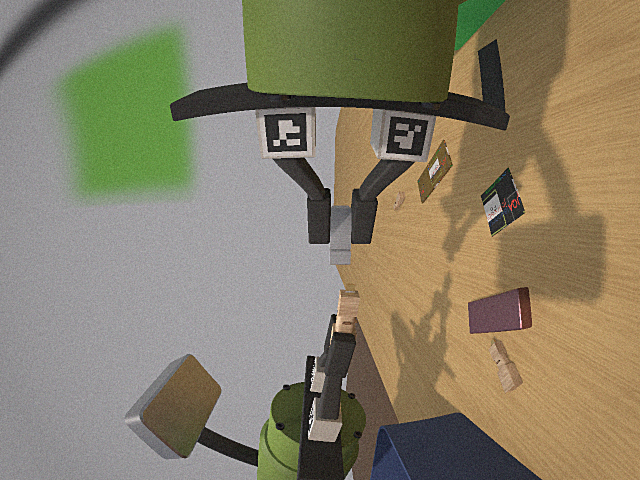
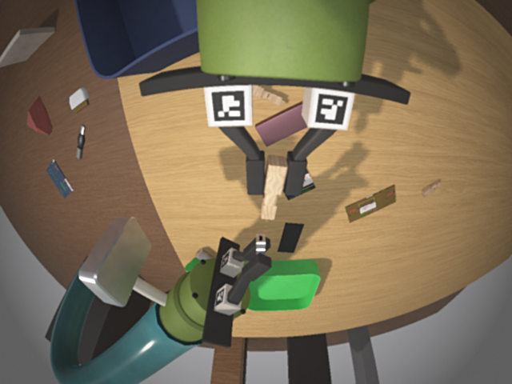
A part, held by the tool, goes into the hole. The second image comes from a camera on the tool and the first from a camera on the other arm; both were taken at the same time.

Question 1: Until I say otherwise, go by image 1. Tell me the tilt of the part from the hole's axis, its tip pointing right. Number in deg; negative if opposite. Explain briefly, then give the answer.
Tip at (350, 284)
20 mm back along its center line: (345, 322)
If it were straight, that would be at (349, 324)
The difference has a component of 3.8 px left
At about 2.12 px/mm, that's 3.8 / 2.12 = 1.8 mm
Its back end leans asin(1.8 / 20) = 5° that way, so its tip points right
Answer: 5
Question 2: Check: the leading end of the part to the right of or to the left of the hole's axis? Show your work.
Tip at (350, 284), hole at (339, 263)
Gap along the axis ≈ 10.3 mm
Pushed straight in, it lands at (351, 261)
Its miss has a component of 11.9 px right
Scale that way ≈ 2.35 px/mm
Offset = 11.9 / 2.35 = 5.1 mm
Answer: right
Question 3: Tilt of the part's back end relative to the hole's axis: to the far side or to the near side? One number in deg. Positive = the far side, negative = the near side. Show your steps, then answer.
Tip at (350, 284)
20 mm back along its center line: (345, 322)
If it were straight, that would be at (349, 324)
The difference has a component of 1.9 px to the far side
At about 0.97 px/mm, that's 1.9 / 0.97 = 2.0 mm
Its back end leans asin(2.0 / 20) = 6° that way, so its tip points to the near side
Answer: 6
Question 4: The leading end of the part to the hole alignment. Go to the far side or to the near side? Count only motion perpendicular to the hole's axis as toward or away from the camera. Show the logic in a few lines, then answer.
Image 1: tip at (350, 284), hole at (339, 263)
Image 2: tip at (266, 219), hole at (260, 238)
Let g be the gap along the axis, d the offset away from image 1's camera, and s the offset to the right in image 1
s ≈ 5.0 mm
In image 1 it looks 9.1 mm out along the axis: 0.97 g - 0.24 d + 0.01 s = 9.1
In image 2 it looks 3.2 mm across the axis (right is positive): 0.99 d - 0.12 s = 3.2
Solving: g = 10.3 mm, d = 3.8 mm
Answer: near side
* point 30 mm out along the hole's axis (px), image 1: (338, 327)
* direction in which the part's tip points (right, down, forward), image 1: [0.08, -0.96, -0.25]
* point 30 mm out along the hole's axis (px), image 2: (261, 197)
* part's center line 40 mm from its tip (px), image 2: (277, 160)
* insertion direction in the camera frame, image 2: [0.00, 0.85, 0.53]
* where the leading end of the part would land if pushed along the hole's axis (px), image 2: (265, 232)
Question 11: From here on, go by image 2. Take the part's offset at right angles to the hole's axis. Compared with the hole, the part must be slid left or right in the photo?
Left
